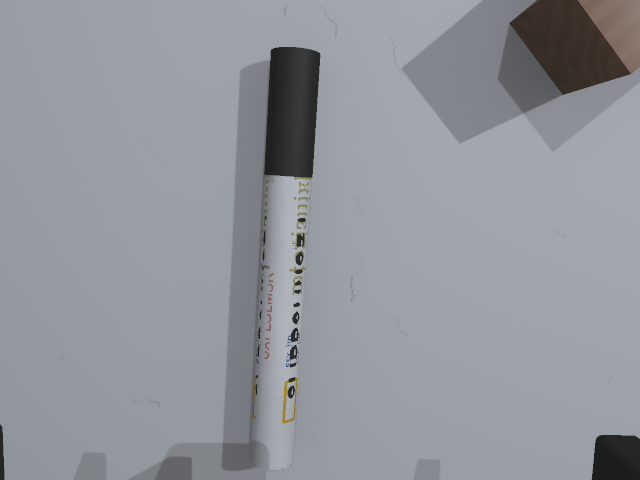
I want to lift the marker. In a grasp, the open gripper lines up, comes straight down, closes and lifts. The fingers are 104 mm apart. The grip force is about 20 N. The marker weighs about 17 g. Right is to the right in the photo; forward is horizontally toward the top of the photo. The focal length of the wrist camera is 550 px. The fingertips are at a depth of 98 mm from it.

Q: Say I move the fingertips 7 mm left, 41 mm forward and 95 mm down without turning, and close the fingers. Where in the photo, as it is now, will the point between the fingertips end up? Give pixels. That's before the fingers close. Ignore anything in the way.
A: (285, 205)

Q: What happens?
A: It's held firmly, and lifts cleanly.

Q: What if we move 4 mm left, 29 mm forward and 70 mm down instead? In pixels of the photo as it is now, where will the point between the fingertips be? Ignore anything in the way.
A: (290, 253)
